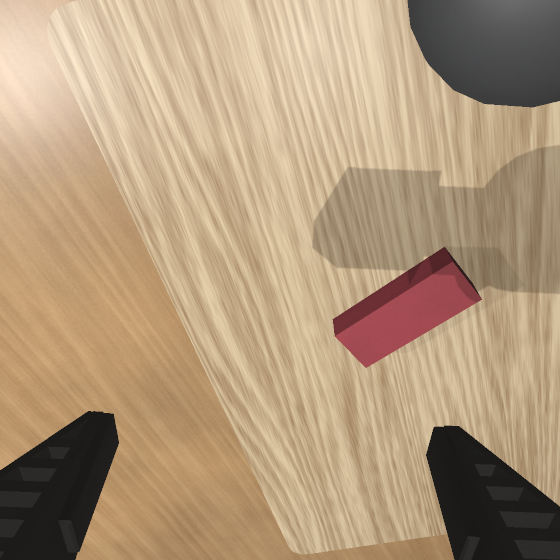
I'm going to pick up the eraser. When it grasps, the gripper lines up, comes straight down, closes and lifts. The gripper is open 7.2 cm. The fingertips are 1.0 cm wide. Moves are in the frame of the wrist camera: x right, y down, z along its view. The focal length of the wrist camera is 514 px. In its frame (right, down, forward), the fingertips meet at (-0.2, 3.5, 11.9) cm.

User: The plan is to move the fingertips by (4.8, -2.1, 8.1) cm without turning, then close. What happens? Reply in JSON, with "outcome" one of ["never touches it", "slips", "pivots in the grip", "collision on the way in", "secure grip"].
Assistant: {"outcome": "secure grip"}

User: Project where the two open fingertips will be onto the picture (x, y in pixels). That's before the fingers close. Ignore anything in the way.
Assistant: (306, 314) and (492, 321)

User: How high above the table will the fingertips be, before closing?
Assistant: 0.6 cm

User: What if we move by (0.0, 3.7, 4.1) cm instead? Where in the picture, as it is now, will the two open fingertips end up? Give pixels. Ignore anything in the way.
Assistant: (158, 510) and (390, 519)

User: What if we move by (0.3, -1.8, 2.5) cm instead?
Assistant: (156, 338) and (414, 348)

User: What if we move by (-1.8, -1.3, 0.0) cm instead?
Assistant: (39, 368) and (351, 381)

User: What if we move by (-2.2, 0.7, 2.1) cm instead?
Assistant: (59, 429) and (325, 440)

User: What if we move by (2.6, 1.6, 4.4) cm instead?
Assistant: (242, 438) and (470, 447)

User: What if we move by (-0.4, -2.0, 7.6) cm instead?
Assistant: (170, 317) and (361, 325)

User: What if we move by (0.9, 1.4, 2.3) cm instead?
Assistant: (175, 455) and (436, 466)

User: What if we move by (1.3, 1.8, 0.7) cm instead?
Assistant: (181, 493) and (476, 505)
